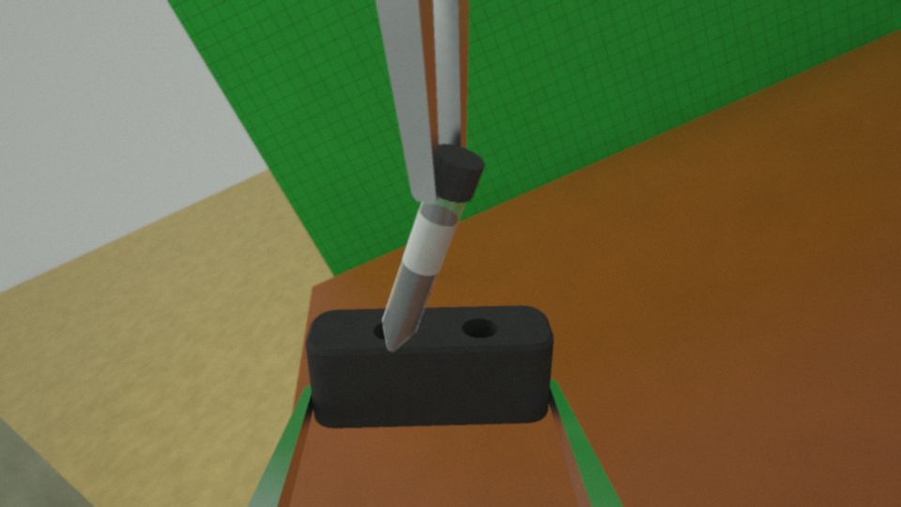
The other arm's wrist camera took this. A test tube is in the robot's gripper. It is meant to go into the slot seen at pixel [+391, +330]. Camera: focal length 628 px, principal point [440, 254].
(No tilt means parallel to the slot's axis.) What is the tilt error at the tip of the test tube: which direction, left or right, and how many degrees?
Left, 17°

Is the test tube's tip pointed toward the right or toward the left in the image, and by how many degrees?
Toward the left, 17°

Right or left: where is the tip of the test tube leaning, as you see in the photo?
left

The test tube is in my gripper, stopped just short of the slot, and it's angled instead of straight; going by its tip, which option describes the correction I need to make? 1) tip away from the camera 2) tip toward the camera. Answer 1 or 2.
2

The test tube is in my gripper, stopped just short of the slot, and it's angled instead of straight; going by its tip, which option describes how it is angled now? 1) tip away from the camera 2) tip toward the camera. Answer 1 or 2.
1

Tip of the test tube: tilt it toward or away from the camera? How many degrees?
Toward, 9°

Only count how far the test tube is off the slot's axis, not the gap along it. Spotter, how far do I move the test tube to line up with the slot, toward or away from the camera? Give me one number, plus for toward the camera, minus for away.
-12.2 mm

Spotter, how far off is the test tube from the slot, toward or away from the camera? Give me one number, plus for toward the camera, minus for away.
+12.2 mm

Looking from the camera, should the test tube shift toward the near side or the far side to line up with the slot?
Far side
